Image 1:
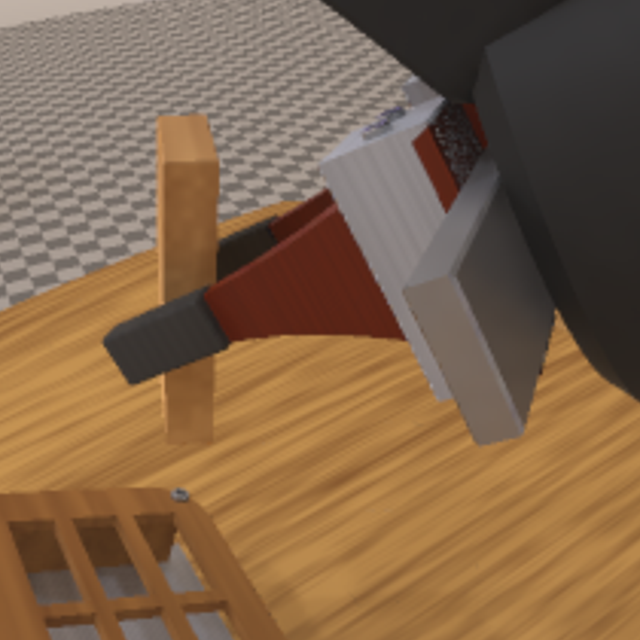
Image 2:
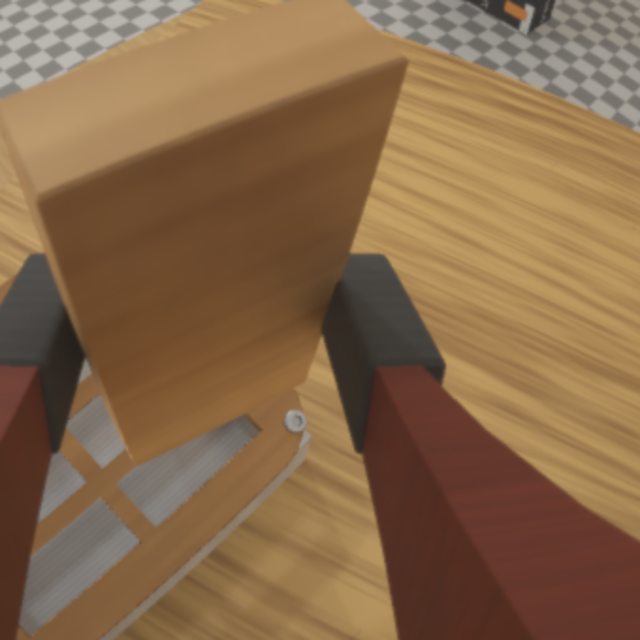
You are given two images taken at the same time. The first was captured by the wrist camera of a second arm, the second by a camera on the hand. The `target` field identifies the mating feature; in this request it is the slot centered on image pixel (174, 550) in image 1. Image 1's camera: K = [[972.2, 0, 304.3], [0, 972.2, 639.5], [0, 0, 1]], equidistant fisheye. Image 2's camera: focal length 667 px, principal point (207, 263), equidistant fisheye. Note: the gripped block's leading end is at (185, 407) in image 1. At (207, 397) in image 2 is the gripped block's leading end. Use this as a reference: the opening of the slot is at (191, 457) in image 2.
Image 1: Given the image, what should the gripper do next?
Swing the gripped block's back end 12.5 degrees right and 7.8 degrees away from the camera, pivoting on its tip. Roll it 16.3 degrees counterclockwise, as seen from its back end. Shift the gripped block 6.0 mm right and 2.7 mm away from the camera. Then guide it straight in.

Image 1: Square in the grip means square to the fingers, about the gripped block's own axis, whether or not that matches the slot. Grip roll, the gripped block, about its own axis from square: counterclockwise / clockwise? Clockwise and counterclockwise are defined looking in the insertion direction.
Counterclockwise
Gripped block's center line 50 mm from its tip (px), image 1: (185, 182)
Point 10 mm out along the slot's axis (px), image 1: (184, 516)
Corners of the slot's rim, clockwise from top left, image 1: (132, 514), (175, 512), (220, 589), (173, 593)
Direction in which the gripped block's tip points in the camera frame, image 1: [-0.07, 0.67, 0.74]
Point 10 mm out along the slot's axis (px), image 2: (200, 452)
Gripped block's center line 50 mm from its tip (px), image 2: (206, 161)
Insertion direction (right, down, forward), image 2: [-0.18, 0.36, 0.91]
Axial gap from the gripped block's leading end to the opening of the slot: 38.5 mm
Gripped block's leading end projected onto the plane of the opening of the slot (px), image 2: (170, 430)
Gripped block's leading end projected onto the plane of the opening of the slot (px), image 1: (147, 550)

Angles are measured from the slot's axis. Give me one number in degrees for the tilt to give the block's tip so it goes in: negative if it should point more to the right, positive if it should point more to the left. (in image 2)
+10.5°
